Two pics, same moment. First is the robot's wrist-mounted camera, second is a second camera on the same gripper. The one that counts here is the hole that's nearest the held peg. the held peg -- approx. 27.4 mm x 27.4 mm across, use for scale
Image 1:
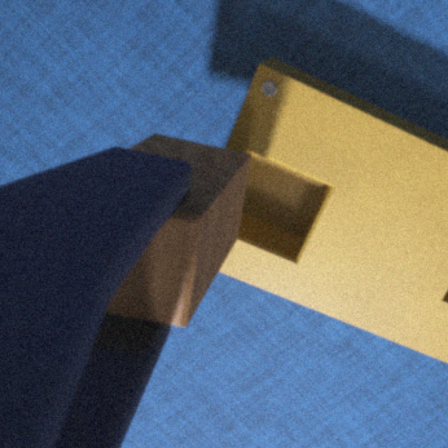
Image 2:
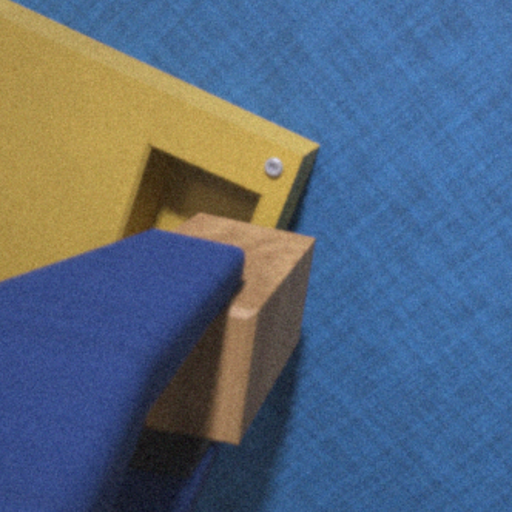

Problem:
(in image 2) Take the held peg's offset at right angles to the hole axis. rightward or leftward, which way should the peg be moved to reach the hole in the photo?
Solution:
leftward

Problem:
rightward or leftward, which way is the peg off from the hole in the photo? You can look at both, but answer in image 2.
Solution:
rightward

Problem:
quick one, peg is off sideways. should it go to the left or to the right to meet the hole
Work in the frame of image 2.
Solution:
to the left

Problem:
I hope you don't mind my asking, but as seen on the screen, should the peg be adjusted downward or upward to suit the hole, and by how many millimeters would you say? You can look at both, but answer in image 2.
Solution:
Upward, 11.0 mm

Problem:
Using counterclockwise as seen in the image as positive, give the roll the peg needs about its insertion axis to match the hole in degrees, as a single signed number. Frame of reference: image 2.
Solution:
-12

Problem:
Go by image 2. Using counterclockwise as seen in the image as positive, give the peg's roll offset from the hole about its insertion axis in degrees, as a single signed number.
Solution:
12

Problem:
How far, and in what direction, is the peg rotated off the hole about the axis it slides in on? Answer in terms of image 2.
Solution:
12 degrees counterclockwise
